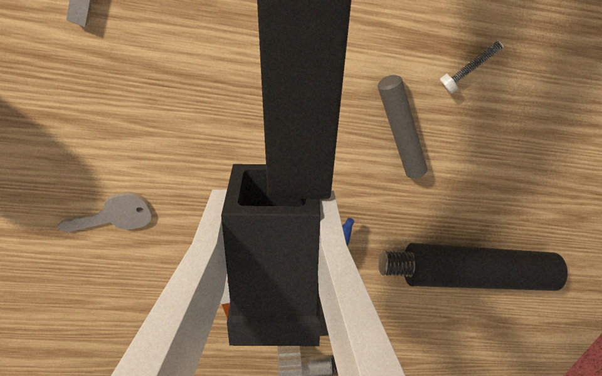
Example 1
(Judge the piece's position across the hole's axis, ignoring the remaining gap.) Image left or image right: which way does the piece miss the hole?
Image right
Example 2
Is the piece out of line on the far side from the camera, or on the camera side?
On the far side from the camera, 2.5 mm.
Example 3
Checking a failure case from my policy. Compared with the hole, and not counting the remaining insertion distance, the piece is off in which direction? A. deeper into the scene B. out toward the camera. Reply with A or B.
A
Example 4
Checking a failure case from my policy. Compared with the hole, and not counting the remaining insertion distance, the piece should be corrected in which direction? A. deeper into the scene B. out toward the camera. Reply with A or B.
B
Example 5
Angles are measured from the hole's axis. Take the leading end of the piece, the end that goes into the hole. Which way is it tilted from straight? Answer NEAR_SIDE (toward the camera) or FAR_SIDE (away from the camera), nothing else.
FAR_SIDE
